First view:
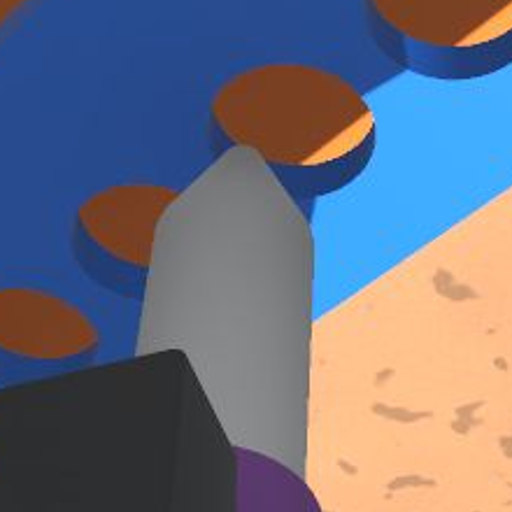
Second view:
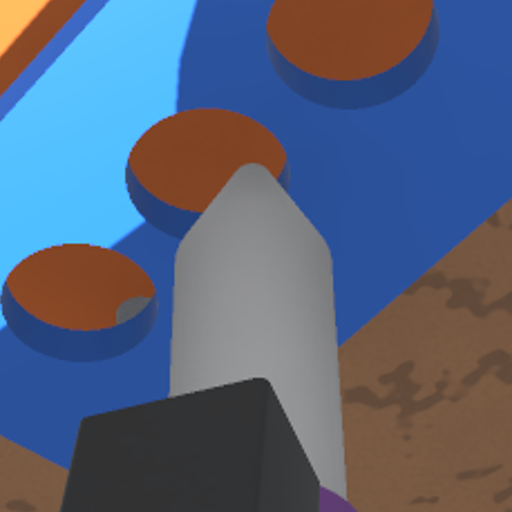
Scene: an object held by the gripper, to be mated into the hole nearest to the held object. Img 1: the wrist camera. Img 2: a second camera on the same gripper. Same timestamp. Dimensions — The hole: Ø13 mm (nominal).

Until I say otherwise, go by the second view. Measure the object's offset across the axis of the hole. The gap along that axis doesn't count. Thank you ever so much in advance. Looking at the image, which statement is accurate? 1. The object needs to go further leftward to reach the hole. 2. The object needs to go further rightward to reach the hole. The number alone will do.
1
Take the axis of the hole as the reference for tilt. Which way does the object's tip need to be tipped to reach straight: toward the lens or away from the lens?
Away from the lens, by 3°.
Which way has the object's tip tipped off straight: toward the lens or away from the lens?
Toward the lens, by 3°.
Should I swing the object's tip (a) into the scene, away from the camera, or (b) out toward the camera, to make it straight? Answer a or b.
a
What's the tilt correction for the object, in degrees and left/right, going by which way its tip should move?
2° left
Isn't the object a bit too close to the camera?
Yes
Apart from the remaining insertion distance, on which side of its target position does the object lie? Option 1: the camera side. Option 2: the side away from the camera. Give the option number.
1
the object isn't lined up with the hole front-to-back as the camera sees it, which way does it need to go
back, away from the camera
